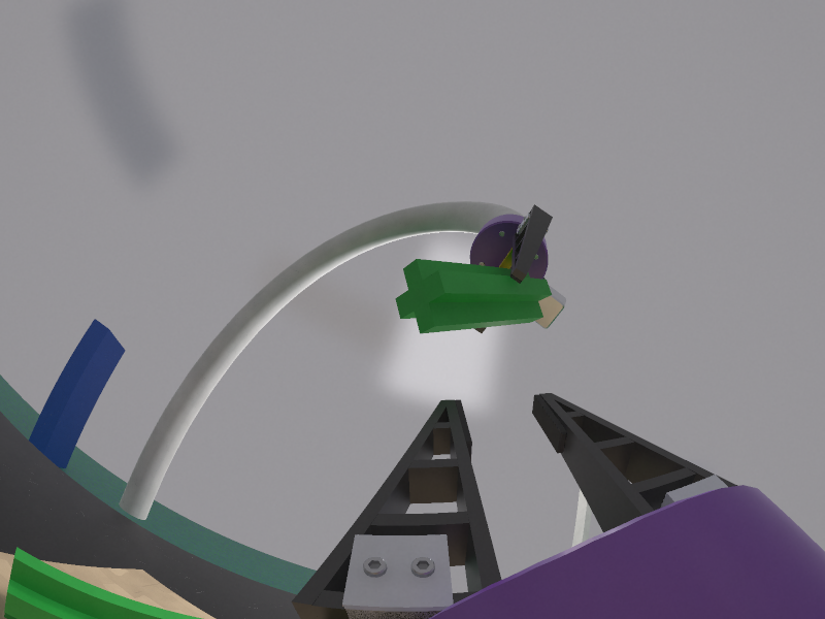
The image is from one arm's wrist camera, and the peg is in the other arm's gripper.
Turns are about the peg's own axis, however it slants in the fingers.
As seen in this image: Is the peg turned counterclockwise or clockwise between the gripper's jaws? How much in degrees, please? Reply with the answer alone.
clockwise, 26°
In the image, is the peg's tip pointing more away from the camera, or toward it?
toward
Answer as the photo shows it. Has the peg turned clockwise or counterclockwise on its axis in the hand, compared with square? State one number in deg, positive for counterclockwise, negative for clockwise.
-26
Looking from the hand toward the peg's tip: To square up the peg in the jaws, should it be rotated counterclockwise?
no
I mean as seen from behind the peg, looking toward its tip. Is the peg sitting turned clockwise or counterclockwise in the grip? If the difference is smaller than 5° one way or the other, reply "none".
counterclockwise
